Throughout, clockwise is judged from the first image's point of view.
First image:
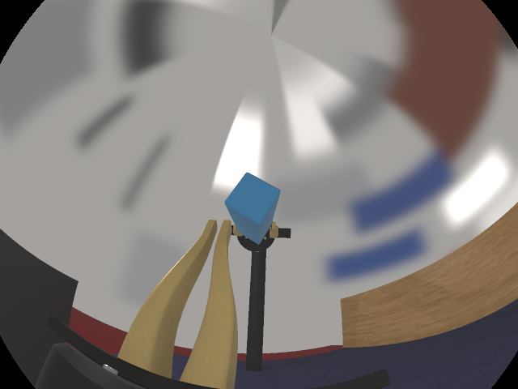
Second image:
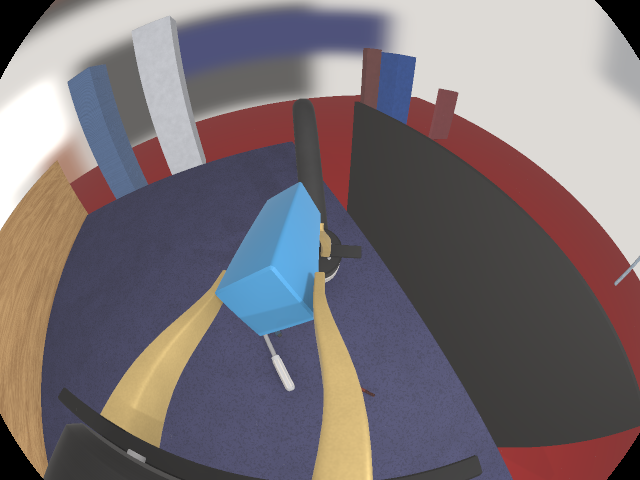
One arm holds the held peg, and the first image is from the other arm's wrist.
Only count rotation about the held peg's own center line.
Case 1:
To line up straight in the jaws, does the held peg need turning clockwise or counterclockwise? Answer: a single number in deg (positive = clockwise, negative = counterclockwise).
-28

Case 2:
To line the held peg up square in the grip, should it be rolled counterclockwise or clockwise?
counterclockwise
